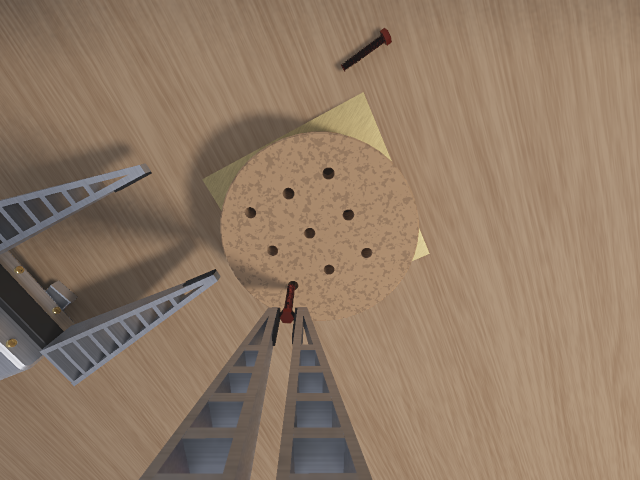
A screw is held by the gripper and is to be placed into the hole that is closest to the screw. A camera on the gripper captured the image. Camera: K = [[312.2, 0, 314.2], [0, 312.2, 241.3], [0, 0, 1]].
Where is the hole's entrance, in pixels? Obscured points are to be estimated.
(293, 285)
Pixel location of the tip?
(291, 287)
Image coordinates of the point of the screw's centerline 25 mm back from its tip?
(286, 318)
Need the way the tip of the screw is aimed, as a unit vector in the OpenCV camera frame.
[0.01, -0.40, 0.92]
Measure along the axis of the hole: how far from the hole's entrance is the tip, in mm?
0.3 mm
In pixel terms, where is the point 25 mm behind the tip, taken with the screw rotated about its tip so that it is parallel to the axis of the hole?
(285, 314)
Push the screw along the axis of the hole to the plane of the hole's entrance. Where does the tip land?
(291, 287)
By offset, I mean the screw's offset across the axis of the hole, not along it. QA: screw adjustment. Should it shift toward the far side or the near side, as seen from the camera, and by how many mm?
Near side, 1.0 mm
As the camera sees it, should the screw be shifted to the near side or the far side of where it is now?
the near side
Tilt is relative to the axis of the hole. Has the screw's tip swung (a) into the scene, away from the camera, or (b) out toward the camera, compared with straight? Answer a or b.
b
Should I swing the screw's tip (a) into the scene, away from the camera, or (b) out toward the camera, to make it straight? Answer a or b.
a
